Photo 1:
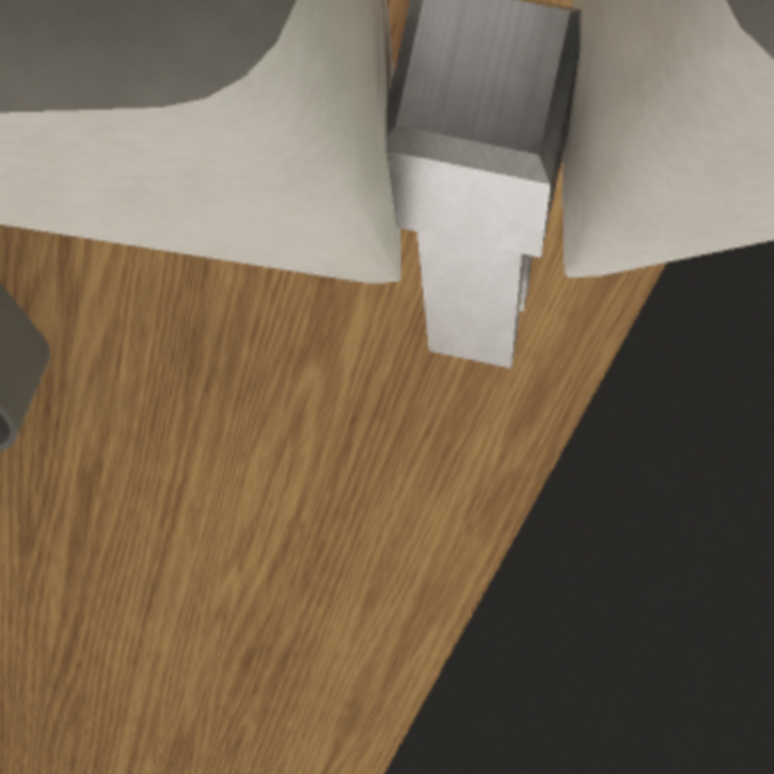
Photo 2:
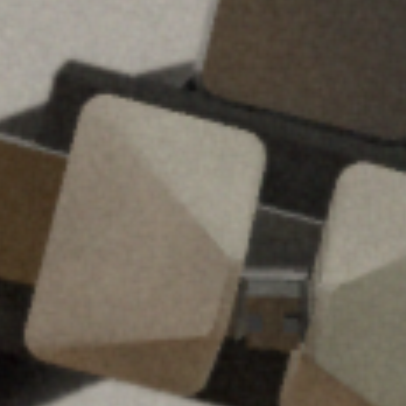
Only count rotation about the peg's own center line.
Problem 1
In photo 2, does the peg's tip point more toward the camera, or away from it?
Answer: Toward
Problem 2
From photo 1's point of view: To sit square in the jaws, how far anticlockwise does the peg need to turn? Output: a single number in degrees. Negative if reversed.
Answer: 13
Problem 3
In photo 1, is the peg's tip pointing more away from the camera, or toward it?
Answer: Away
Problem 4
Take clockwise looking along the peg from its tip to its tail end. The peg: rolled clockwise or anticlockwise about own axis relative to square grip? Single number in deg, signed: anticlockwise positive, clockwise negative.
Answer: 13
